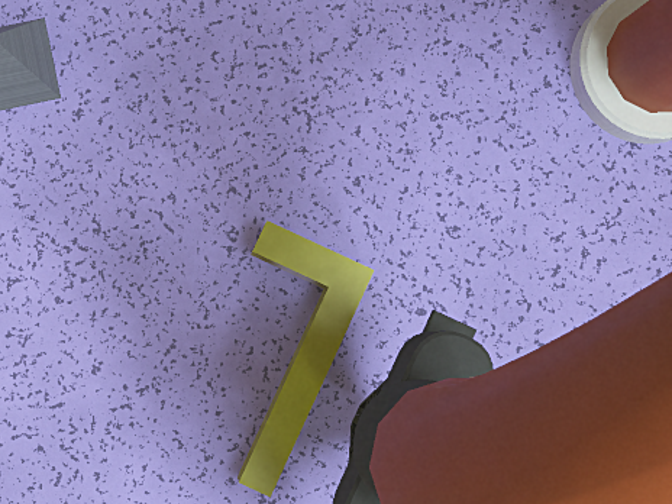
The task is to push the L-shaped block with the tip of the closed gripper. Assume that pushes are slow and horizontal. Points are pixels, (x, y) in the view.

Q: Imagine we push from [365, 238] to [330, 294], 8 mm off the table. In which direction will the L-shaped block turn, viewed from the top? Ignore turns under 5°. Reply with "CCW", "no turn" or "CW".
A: no turn
